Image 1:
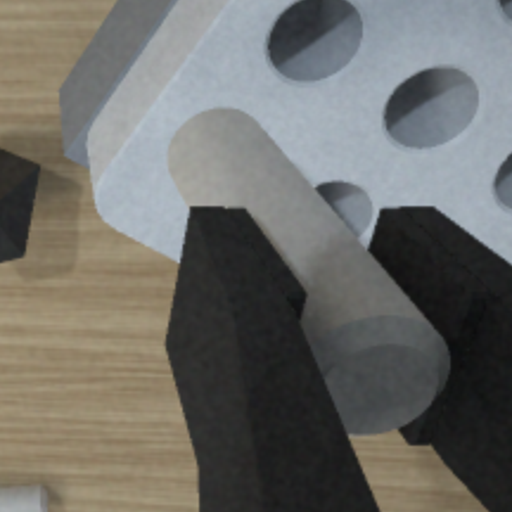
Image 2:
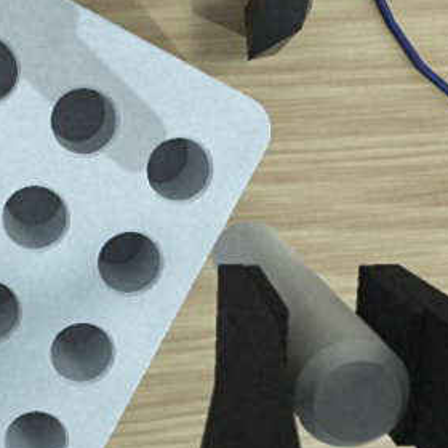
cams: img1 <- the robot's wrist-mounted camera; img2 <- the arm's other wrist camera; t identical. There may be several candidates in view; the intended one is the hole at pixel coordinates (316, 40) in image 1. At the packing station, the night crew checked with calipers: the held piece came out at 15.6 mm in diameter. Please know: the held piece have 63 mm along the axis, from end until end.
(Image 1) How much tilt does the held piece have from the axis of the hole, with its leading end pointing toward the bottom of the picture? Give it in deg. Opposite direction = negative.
2

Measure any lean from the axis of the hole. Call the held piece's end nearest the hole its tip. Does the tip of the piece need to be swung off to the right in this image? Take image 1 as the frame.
Yes.

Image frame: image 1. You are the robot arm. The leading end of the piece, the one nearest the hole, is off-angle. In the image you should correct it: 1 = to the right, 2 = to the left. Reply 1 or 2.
1

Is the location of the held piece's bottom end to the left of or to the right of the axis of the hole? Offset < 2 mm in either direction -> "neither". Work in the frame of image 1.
Left

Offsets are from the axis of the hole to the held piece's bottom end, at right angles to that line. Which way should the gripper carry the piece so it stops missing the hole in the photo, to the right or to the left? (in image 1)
It should carry it to the right.

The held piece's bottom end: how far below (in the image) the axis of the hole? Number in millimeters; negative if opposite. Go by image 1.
10
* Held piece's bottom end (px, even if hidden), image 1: (212, 148)
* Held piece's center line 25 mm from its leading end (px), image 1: (260, 218)
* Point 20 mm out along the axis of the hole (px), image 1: (351, 77)
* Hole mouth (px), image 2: (129, 263)
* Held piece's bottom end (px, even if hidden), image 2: (245, 252)
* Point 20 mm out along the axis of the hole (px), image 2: (141, 289)
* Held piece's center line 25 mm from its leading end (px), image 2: (277, 295)
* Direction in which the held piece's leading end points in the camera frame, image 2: [-0.04, -0.20, 0.98]
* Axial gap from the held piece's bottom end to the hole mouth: 28 mm
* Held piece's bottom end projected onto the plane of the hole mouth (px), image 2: (212, 222)
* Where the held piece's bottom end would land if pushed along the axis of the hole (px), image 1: (186, 89)

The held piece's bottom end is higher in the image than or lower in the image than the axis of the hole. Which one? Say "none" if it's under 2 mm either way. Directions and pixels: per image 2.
Higher

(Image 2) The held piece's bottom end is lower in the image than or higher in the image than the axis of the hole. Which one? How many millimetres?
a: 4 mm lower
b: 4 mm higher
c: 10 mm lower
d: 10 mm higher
d
